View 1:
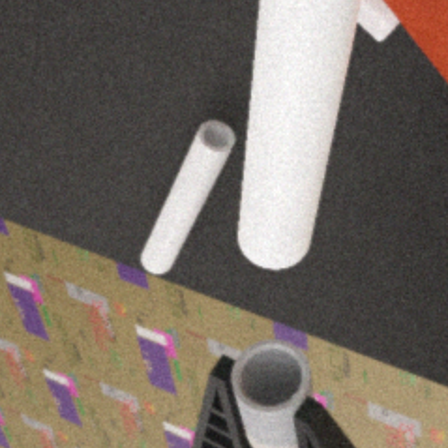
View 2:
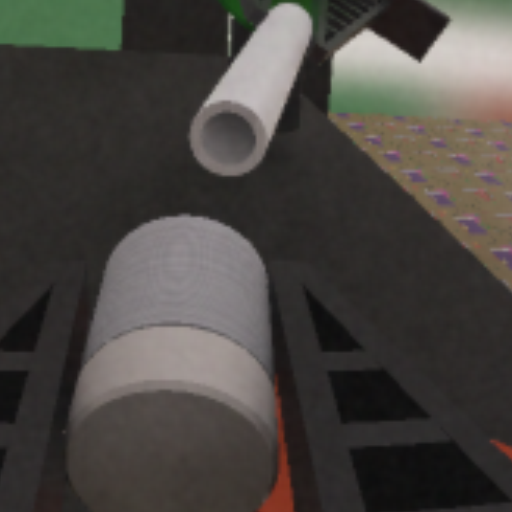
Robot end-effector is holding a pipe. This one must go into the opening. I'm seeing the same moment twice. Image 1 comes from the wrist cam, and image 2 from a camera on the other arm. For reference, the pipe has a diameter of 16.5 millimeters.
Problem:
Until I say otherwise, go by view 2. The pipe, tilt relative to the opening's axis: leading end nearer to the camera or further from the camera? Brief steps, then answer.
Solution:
Leading end at (227, 138)
50 mm back along its center line: (261, 77)
If it were straight, that would be at (228, 69)
The difference has a component of 6.3 px further from the camera
At about 3.67 px/mm, that's 6.3 / 3.67 = 1.7 mm
Its rear end leans asin(1.7 / 50) = 2° that way, so its leading end points nearer to the camera
Answer: Nearer

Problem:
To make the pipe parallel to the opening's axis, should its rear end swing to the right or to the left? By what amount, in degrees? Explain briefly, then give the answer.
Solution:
Leading end at (227, 138)
50 mm back along its center line: (261, 77)
If it were straight, that would be at (228, 69)
The difference has a component of 33.3 px to the right
At about 3.81 px/mm, that's 33.3 / 3.81 = 8.7 mm
Its rear end leans asin(8.7 / 50) = 10° that way, so its leading end points to the left
Answer: 10 deg left

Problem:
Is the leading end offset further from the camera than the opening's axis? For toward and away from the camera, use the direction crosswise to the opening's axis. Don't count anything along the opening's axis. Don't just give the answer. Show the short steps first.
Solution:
View 2: leading end at (227, 138), opening at (185, 289)
View 1: leading end at (274, 236), opening at (271, 374)
Let g be the gap along the axis, d the offset away from view 2's camera, and s the offset to the right in view 2
s ≈ 5.8 mm
In view 2 it looks 31.7 mm out along the axis: 0.52 g - 0.86 d + 0.04 s = 31.7
In view 1 it looks 30.0 mm out along the axis: 0.44 g + 0.67 d - 0.6 s = 30.0
Solving: g = 68.6 mm, d = 4.9 mm
Answer: Yes

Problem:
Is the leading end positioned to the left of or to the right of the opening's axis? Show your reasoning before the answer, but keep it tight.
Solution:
Leading end at (227, 138), opening at (185, 289)
Gap along the axis ≈ 68.5 mm
Pushed straight in, it lands at (226, 320)
Its miss has a component of 42.7 px to the right
Scale that way ≈ 7.32 px/mm
Offset = 42.7 / 7.32 = 5.8 mm
Answer: Right
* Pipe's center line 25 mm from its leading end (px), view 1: (283, 176)
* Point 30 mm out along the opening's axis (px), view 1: (259, 323)
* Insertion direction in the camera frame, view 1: [0.05, 0.58, 0.81]
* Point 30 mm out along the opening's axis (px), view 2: (193, 196)
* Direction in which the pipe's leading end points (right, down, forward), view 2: [-0.23, 0.28, -0.93]
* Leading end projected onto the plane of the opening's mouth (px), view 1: (297, 370)

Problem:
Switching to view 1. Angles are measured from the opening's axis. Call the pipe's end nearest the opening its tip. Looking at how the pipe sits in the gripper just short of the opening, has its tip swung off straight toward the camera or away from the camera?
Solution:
Its tip has swung 5° away from the camera.
